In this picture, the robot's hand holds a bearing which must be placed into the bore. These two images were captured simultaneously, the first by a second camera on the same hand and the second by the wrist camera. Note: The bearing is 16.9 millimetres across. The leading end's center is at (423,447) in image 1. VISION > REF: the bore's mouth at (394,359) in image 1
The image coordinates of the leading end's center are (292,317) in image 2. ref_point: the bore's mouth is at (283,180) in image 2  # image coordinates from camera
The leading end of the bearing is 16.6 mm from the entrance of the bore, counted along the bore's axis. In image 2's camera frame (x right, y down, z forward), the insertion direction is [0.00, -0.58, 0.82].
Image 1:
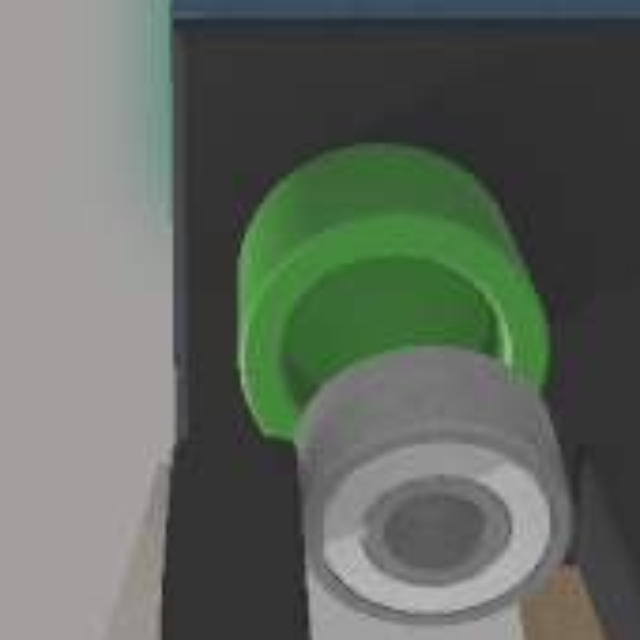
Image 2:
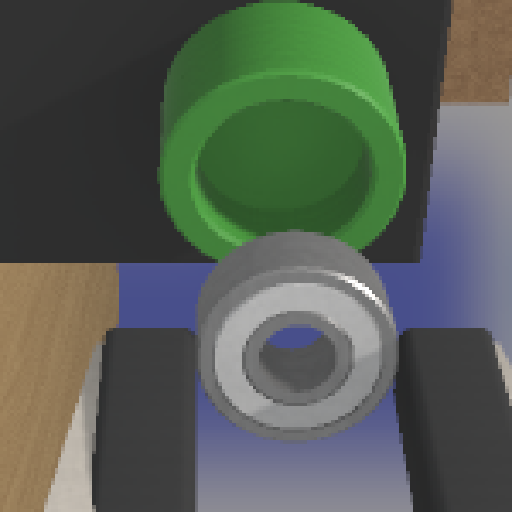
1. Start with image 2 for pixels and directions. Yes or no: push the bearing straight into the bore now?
No. Tilt the bearing's back end 11 degrees away from the viewer, pivoting on its leading end. Move the bearing 3.3 mm toward the viewer. Then push it straight in.

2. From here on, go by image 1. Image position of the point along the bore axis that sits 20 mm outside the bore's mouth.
(429,524)

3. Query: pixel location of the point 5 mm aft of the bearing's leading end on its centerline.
(432,507)

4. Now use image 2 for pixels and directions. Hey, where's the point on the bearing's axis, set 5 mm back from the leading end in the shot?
(296,346)

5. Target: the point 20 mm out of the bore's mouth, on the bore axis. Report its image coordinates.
(295,314)

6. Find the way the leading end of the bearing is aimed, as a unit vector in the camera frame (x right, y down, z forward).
[-0.01, -0.42, 0.91]

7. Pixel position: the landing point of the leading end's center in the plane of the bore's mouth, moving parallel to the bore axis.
(282,207)

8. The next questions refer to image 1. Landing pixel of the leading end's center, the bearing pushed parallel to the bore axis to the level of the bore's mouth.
(395,320)
